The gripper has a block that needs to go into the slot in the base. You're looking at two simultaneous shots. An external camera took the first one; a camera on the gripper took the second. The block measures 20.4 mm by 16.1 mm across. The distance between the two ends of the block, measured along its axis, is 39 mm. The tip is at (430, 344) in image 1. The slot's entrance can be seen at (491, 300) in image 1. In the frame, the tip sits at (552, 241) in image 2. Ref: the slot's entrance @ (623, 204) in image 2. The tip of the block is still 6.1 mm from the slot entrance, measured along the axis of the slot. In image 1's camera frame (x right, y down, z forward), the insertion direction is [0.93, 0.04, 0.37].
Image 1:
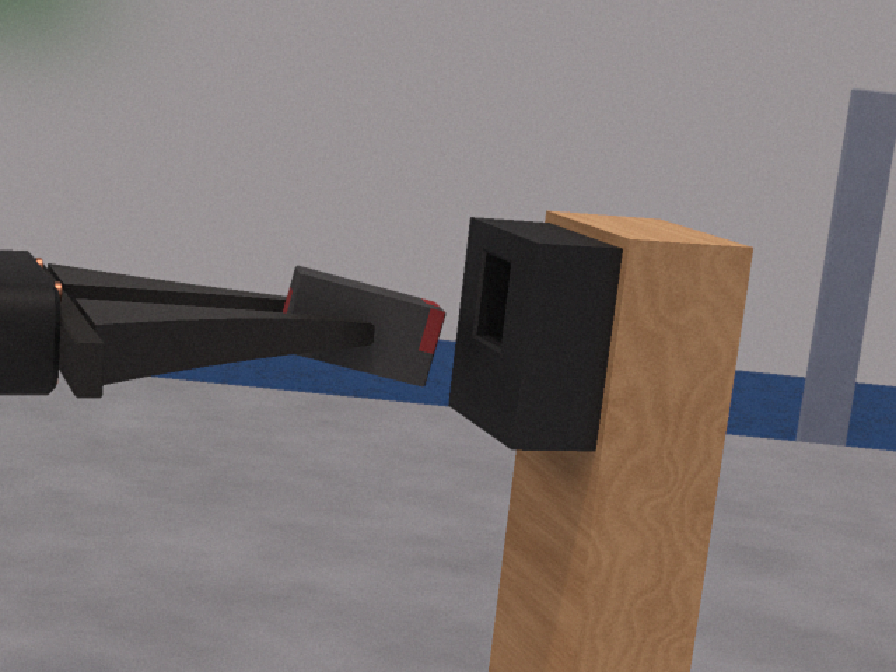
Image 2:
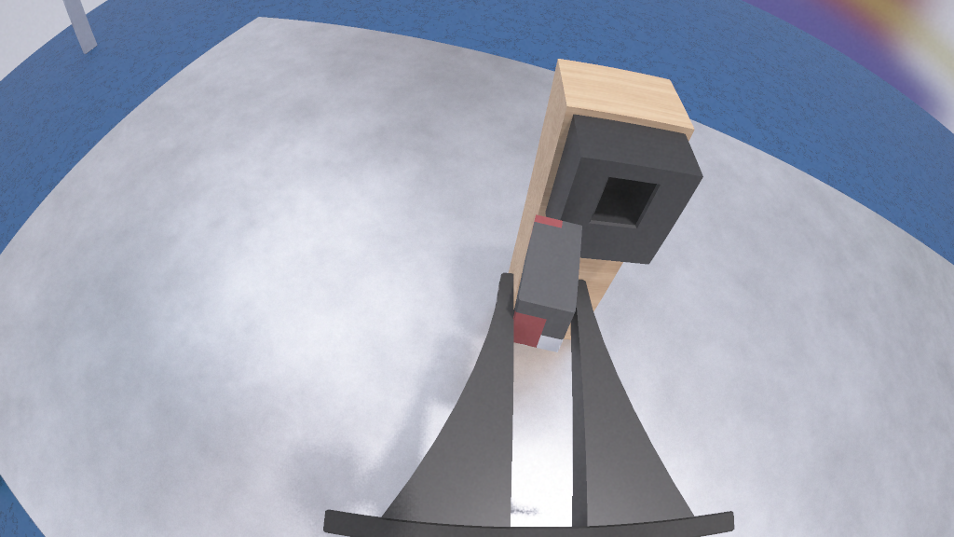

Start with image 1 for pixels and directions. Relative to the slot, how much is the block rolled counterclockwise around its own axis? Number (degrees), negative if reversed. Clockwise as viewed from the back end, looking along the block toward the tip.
0
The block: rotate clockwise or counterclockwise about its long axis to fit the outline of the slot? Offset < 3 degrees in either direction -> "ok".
ok
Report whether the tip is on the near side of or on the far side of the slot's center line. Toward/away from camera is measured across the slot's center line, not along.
Far side
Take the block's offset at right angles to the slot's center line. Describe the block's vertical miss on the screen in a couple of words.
Too far down
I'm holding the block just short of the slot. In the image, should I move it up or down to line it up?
up
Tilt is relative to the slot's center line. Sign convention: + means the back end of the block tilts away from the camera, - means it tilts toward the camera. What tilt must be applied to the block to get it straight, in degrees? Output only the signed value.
-9
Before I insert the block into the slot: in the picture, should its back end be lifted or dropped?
Dropped
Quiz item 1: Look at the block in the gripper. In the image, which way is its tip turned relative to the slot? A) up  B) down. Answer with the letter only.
B
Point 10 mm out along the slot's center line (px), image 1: (454, 298)
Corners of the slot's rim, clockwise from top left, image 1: (483, 252), (509, 263), (499, 349), (473, 334)
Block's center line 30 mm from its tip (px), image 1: (320, 315)
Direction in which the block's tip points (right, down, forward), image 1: [0.94, 0.25, 0.22]
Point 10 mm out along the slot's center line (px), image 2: (628, 226)
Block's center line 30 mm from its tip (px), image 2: (543, 305)
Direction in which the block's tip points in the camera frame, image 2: [0.22, -0.68, 0.70]
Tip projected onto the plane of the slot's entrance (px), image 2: (551, 228)
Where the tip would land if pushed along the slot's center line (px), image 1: (452, 345)
